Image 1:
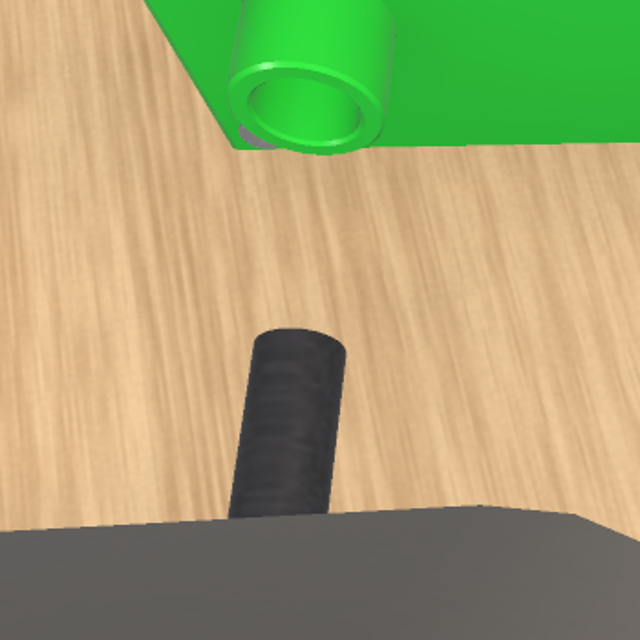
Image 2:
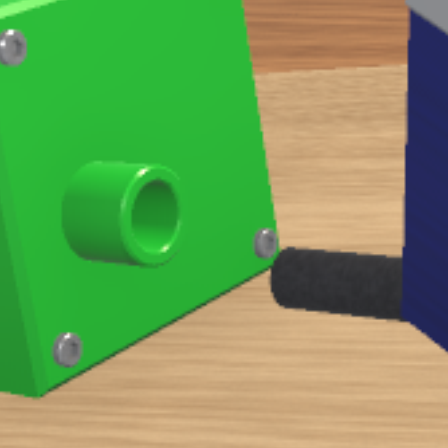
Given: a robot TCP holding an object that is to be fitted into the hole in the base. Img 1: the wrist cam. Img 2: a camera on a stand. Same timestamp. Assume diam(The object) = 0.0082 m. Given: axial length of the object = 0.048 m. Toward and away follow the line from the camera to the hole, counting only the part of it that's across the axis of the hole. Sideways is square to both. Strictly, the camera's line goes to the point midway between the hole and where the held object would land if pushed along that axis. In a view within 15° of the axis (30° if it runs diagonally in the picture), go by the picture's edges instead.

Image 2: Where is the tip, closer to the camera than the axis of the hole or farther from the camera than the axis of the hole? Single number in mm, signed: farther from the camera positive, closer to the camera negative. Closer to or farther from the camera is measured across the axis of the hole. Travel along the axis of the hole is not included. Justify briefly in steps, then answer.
Image 2: tip at (288, 277), hole at (156, 216)
Image 1: tip at (300, 348), hole at (306, 113)
Let g be the gap along the axis, d the offset away from image 2's camera, and s the offset downward in image 2
s ≈ 6.6 mm
In image 2 it looks 18.2 mm out along the axis: 0.75 g + 0.66 d - 0.01 s = 18.2
In image 1 it looks 2.4 mm across the axis (right is positive): 1.0 d - 0.02 s = 2.4
Solving: g = 22.1 mm, d = 2.5 mm
So: 2.5
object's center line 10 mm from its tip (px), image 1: (287, 445)
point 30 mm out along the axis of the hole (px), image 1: (267, 389)
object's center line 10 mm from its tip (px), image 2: (350, 283)
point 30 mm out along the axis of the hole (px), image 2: (329, 231)
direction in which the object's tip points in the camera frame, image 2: [-0.77, -0.03, 0.63]
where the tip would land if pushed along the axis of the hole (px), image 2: (163, 263)
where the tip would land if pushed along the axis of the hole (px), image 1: (326, 156)

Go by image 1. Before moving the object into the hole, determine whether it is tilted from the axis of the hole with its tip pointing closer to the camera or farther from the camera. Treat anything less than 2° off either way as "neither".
neither
